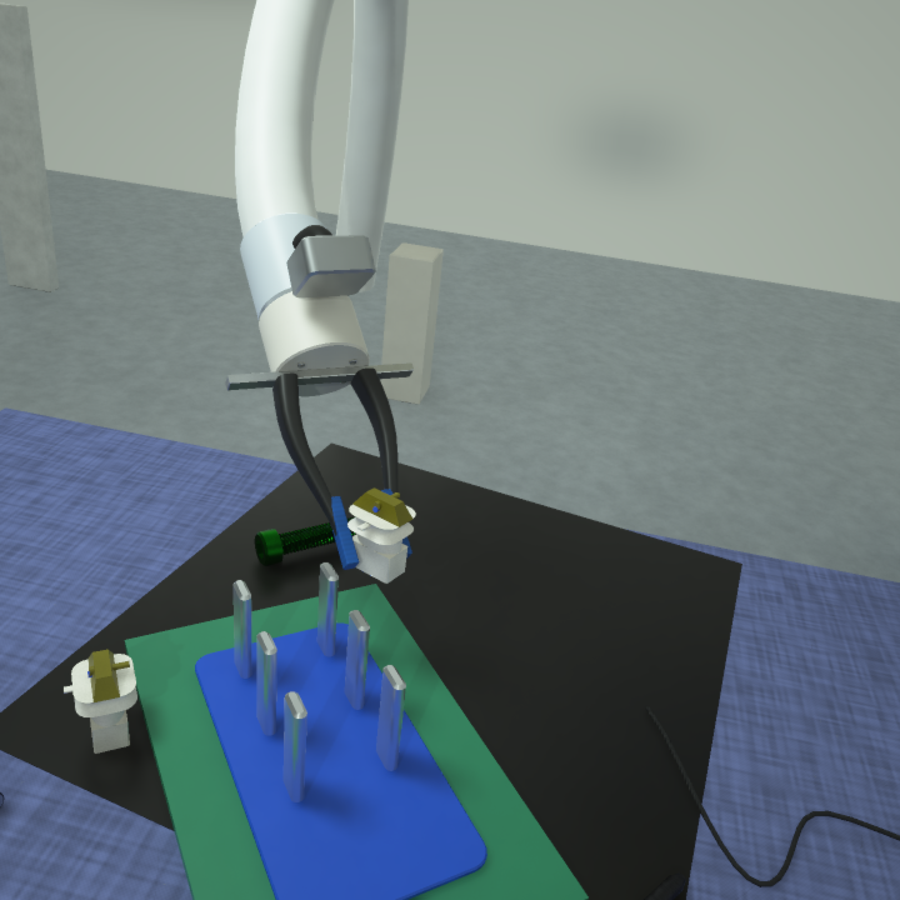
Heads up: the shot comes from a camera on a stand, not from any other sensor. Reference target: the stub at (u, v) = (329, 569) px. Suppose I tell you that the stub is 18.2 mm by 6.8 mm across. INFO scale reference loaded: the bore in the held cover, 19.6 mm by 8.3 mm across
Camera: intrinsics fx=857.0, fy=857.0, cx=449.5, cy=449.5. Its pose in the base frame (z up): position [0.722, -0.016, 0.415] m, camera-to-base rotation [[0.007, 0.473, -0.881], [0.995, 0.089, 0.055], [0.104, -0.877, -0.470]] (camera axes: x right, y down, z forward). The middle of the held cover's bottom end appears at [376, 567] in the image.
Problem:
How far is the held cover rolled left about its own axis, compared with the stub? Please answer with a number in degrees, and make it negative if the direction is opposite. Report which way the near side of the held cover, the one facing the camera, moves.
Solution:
-28
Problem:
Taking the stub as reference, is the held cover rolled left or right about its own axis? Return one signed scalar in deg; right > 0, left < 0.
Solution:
28
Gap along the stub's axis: 2.3 mm
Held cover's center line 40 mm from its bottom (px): [382, 508]
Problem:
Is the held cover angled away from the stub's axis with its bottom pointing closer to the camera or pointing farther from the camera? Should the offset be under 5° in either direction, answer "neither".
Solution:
neither
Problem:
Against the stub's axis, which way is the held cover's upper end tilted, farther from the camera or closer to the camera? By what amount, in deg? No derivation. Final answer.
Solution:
Farther, 1°
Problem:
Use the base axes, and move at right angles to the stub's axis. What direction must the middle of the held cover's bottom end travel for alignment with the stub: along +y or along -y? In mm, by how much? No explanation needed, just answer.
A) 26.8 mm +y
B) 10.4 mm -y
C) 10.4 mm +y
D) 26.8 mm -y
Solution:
D
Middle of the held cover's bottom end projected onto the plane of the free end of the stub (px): [376, 570]
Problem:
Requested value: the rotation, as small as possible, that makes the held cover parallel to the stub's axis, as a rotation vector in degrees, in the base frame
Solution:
[1, 2, 0]
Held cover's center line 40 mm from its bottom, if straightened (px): [381, 509]
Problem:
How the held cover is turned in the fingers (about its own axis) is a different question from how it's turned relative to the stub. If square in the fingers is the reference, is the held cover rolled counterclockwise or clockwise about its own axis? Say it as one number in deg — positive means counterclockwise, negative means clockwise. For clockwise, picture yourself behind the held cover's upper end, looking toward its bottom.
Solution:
28
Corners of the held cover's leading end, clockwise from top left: [347, 563], [366, 551], [405, 571], [386, 584]
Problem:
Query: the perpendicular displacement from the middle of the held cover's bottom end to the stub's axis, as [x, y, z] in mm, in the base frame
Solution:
[2.5, -26.8, 0.0]
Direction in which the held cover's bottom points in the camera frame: [-0.13, 0.89, 0.44]
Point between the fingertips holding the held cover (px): [378, 561]
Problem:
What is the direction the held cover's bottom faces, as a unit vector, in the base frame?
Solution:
[0.03, -0.02, -1.00]
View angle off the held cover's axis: 55°
